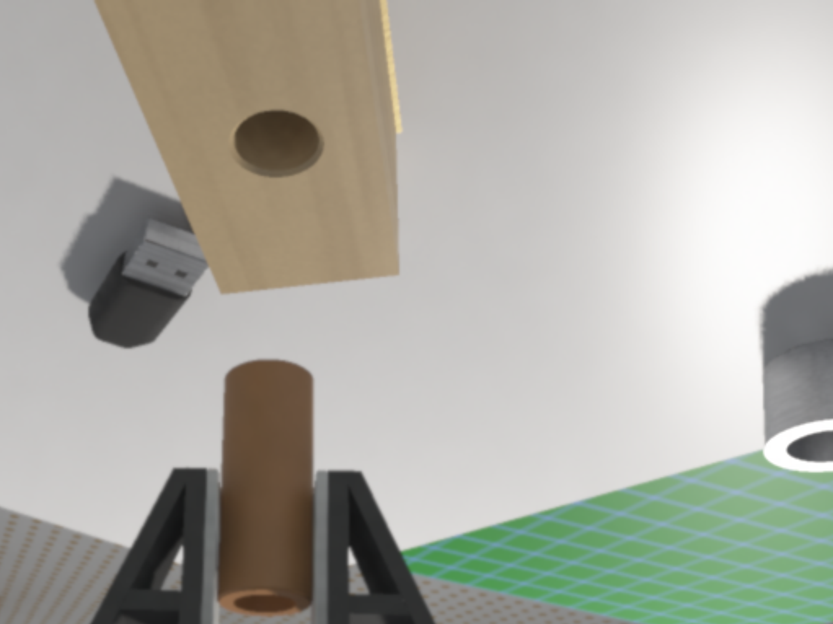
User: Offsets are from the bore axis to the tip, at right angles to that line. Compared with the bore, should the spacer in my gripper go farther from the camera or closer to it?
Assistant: It should go farther from the camera.
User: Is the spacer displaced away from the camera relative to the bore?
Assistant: No
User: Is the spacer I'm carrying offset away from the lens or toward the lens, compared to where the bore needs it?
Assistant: It's offset toward the lens.
